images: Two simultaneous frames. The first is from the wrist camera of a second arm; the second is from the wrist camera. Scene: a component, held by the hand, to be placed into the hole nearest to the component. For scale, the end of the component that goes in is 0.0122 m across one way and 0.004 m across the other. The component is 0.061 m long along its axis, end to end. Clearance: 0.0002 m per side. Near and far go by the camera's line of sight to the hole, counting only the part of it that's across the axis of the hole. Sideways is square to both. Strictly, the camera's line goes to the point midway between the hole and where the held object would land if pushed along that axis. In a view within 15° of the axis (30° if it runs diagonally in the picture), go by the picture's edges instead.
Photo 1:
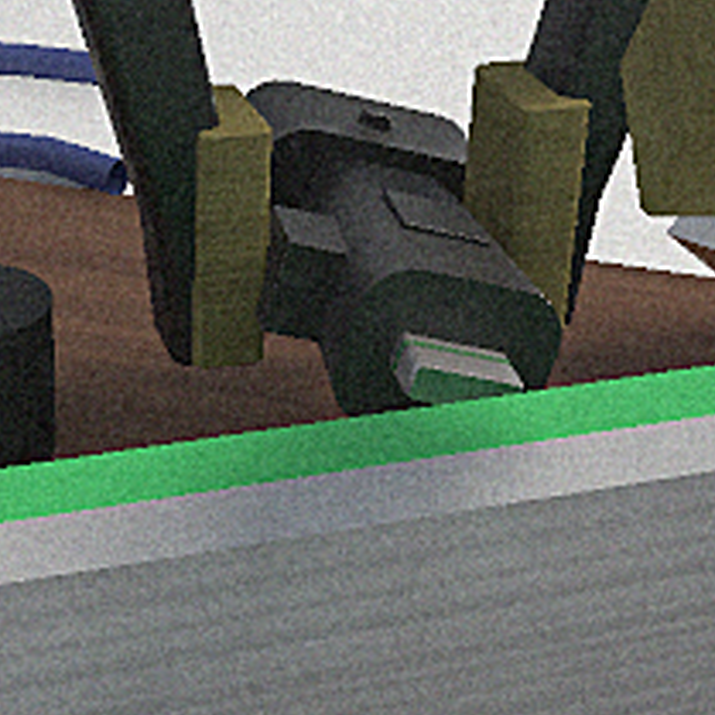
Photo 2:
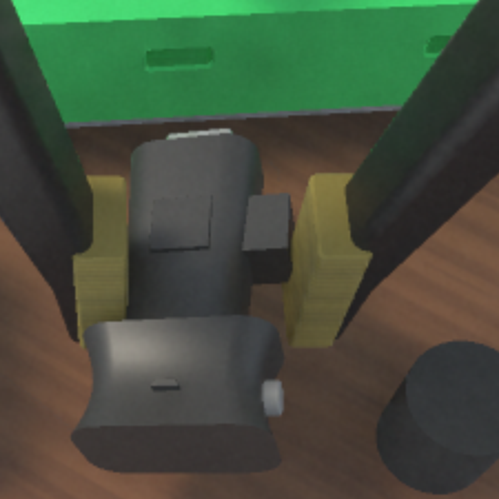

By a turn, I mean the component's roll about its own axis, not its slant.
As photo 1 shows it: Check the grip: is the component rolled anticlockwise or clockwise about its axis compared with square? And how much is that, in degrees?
15.6 deg clockwise
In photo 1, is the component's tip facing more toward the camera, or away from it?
toward
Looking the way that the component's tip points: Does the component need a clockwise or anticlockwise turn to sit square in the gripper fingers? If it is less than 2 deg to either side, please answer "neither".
clockwise
